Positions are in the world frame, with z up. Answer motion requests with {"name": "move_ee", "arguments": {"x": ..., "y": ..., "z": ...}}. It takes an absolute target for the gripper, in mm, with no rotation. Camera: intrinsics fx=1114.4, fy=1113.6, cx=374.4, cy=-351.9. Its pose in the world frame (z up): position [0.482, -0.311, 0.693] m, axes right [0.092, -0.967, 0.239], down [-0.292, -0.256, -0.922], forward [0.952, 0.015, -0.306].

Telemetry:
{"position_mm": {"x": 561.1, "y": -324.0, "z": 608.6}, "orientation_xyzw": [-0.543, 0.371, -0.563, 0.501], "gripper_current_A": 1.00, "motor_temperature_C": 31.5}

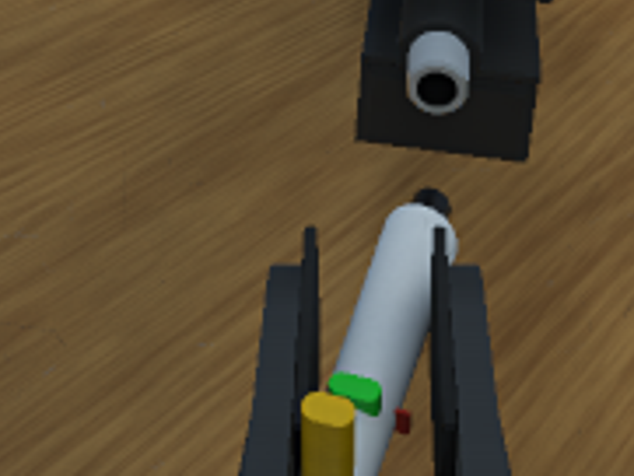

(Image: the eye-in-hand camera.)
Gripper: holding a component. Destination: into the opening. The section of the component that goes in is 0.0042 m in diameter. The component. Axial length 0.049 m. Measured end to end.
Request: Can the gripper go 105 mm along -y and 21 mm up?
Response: {"name": "move_ee", "arguments": {"x": 561.1, "y": -429.0, "z": 629.6}}
